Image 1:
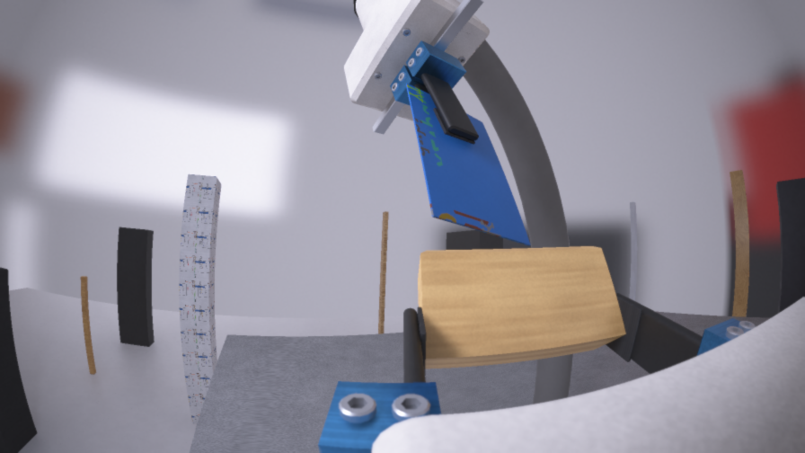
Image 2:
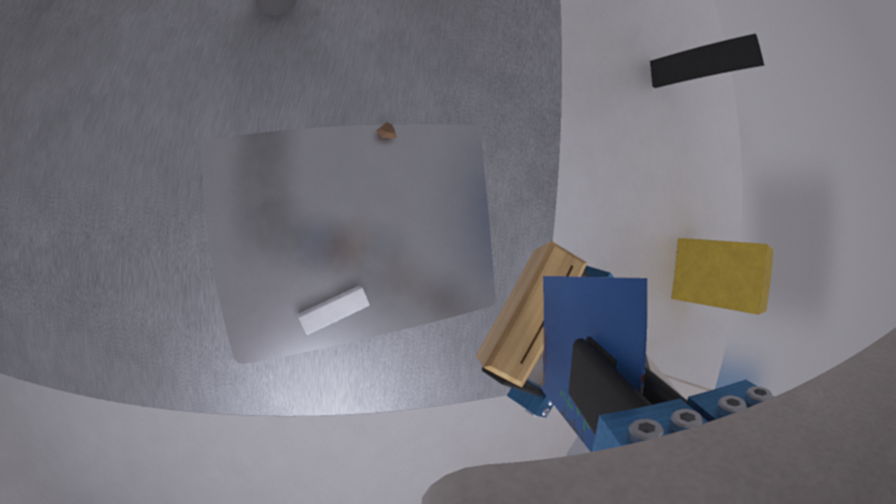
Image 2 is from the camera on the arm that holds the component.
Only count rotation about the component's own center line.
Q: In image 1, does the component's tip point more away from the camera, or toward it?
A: Toward
